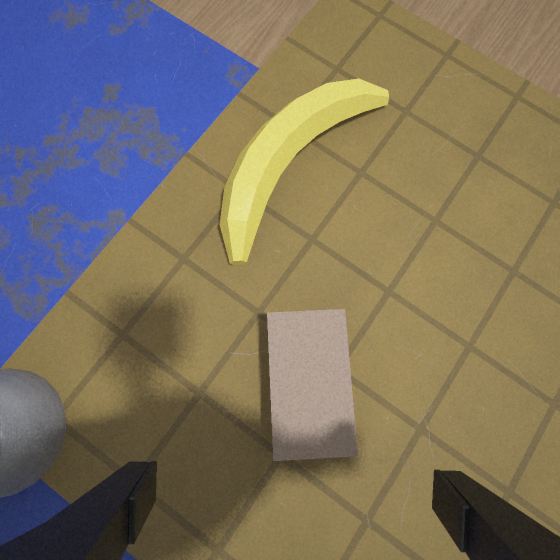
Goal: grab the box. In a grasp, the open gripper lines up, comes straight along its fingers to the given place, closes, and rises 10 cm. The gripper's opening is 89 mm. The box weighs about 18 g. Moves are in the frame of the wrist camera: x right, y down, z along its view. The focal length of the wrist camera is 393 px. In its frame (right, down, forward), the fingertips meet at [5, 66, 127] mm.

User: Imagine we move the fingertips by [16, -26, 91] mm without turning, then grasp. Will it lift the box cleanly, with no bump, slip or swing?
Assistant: Yes
